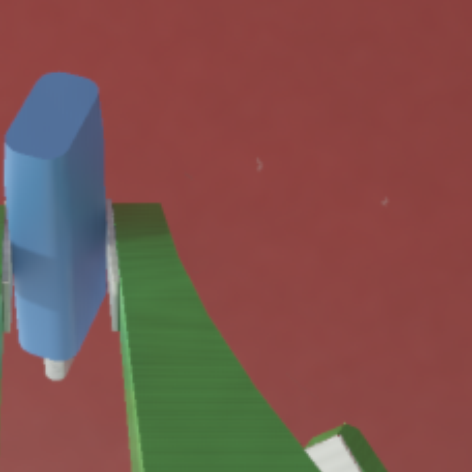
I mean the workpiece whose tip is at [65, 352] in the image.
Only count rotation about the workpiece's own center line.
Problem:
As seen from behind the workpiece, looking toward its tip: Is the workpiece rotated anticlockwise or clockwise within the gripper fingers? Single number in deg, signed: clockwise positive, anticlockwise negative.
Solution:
23
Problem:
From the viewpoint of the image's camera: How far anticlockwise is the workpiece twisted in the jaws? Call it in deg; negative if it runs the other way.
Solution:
-23
